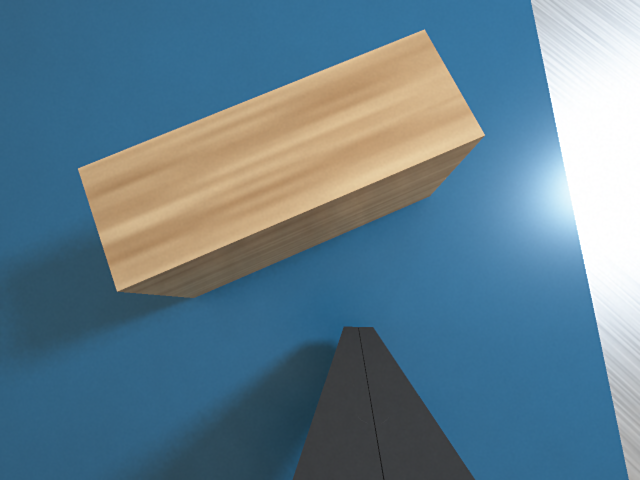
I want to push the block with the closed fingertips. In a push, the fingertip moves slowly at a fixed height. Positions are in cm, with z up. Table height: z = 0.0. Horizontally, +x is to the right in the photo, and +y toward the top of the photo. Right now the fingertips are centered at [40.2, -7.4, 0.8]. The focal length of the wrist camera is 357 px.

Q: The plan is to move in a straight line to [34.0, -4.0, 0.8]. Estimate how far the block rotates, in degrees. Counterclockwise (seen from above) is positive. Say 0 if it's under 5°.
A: -21

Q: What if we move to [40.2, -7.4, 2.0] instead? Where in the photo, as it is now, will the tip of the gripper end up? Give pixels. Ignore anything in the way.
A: [360, 347]
